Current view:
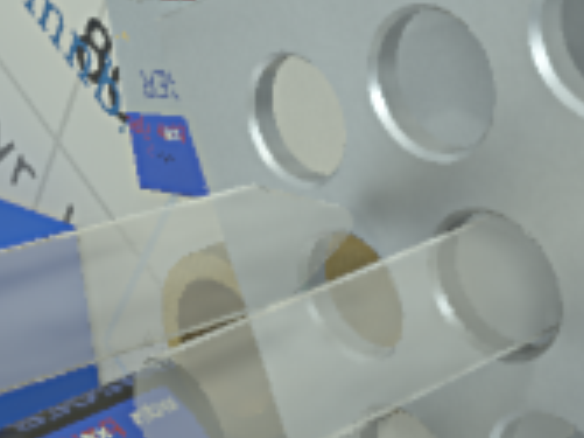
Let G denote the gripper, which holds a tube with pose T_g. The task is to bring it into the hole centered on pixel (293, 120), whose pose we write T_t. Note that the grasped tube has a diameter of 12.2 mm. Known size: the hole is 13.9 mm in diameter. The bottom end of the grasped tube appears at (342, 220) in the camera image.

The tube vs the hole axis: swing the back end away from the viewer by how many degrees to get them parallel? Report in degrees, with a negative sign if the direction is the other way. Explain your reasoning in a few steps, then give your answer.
Tip at (342, 220)
30 mm back along its center line: (104, 290)
If it were straight, that would be at (107, 313)
The difference has a component of 4.5 px toward the viewer
At about 5.26 px/mm, that's 4.5 / 5.26 = 0.9 mm
Its back end leans asin(0.9 / 30) = 2° that way, so its tip points away from the viewer
Answer: +2

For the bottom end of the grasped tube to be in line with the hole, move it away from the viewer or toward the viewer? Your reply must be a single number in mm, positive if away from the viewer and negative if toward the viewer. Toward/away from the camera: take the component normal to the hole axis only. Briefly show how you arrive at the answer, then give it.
Tip at (342, 220), hole at (293, 120)
Gap along the axis ≈ 1.8 mm
Pushed straight in, it lands at (355, 215)
Its miss has a component of 23.6 px toward the viewer
Scale that way ≈ 6.3 px/mm
Offset = 23.6 / 6.3 = 3.7 mm
Answer: +3.7

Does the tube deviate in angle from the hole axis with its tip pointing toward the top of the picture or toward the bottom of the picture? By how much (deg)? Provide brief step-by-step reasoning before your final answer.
Tip at (342, 220)
30 mm back along its center line: (104, 290)
If it were straight, that would be at (107, 313)
The difference has a component of 23.0 px toward the top of the picture
At about 10.79 px/mm, that's 23.0 / 10.79 = 2.1 mm
Its back end leans asin(2.1 / 30) = 4° that way, so its tip points toward the bottom of the picture
Answer: Down, 4°

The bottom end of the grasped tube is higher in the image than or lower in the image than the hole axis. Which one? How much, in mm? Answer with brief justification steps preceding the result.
Tip at (342, 220), hole at (293, 120)
Gap along the axis ≈ 1.8 mm
Pushed straight in, it lands at (355, 215)
Its miss has a component of 110.3 px toward the bottom of the picture
Scale that way ≈ 9.49 px/mm
Offset = 110.3 / 9.49 = 11.6 mm
Answer: Lower, 11.6 mm
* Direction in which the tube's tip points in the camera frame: [0.87, -0.21, 0.45]
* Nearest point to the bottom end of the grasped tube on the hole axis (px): (281, 125)
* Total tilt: 4°
